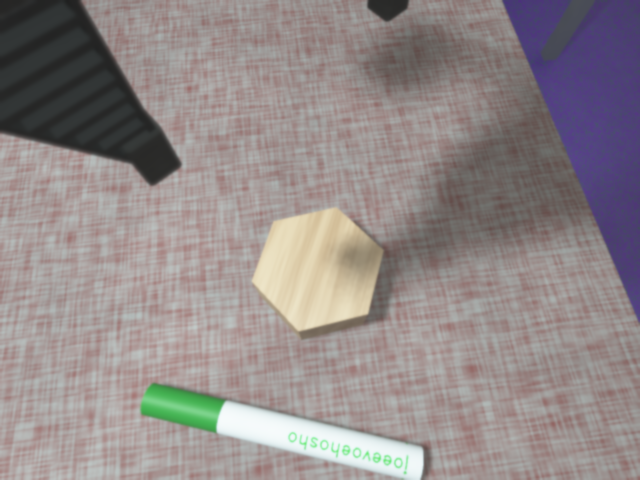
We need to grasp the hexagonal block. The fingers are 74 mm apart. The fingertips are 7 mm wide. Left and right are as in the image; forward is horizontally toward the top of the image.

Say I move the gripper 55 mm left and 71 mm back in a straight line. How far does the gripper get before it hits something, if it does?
All the way
